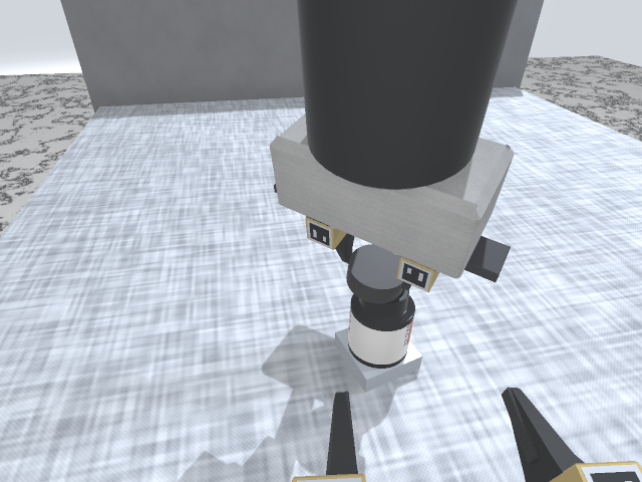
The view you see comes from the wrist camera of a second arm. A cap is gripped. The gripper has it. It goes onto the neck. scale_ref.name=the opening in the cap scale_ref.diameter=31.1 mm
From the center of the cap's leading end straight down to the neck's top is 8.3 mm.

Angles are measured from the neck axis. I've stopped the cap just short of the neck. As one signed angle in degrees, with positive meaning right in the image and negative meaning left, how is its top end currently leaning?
5°
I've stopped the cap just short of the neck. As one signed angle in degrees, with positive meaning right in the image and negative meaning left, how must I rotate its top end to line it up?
-5°
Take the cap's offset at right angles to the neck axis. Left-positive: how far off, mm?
6.7 mm
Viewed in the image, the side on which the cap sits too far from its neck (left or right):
Left
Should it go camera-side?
No.
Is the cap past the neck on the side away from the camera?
No
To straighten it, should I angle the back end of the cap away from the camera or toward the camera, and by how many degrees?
Away from the camera, 10 degrees
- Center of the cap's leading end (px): (374, 280)
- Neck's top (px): (385, 287)
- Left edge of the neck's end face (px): (361, 284)
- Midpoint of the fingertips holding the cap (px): (376, 273)
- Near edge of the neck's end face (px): (383, 303)
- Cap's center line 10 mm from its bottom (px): (377, 269)
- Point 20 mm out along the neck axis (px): (388, 261)
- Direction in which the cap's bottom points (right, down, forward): [-0.07, 0.71, 0.71]
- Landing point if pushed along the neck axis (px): (373, 290)
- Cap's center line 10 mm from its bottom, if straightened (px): (376, 267)
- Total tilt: 11°
